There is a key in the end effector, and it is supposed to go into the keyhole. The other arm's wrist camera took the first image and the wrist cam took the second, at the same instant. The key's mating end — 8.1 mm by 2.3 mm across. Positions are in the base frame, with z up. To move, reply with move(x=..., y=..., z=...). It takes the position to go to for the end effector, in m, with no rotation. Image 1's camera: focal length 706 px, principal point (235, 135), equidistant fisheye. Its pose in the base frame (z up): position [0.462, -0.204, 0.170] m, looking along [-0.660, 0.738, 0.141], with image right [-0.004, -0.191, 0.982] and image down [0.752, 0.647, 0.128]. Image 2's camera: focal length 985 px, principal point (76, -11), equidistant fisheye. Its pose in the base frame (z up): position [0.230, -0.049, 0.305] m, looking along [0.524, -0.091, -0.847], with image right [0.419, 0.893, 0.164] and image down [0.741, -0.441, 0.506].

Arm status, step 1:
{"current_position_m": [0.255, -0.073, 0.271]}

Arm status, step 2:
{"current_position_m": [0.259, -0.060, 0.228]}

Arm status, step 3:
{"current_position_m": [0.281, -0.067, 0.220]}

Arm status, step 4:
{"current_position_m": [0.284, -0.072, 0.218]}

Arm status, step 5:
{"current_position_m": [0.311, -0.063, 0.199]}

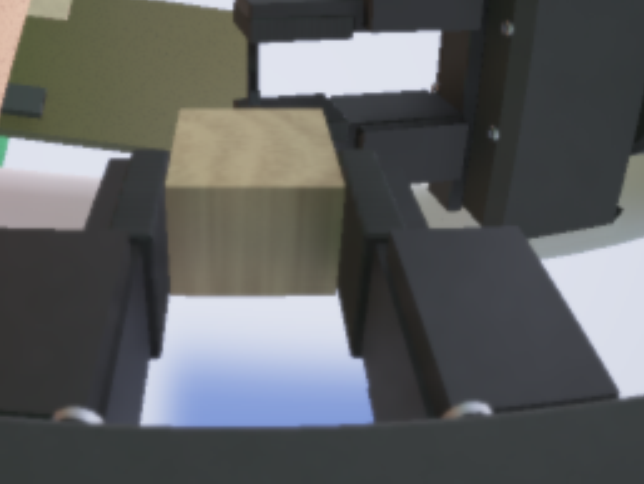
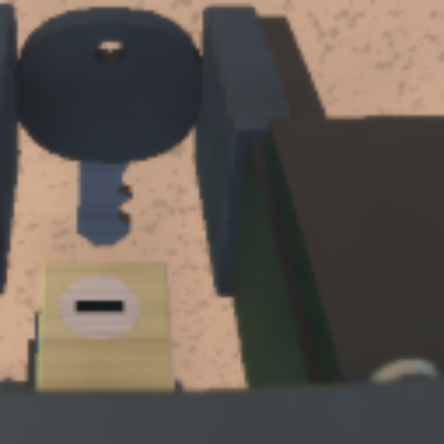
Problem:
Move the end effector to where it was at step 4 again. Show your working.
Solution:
Now at [0.311, -0.063, 0.199]
Move by [-0.027, -0.009, 0.019]
x: 0.311 - 0.027 = 0.284
y: -0.063 - 0.009 = -0.072
z: 0.199 + 0.019 = 0.218
Answer: move(x=0.284, y=-0.072, z=0.218)
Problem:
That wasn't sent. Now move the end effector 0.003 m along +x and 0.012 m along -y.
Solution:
move(x=0.314, y=-0.075, z=0.199)
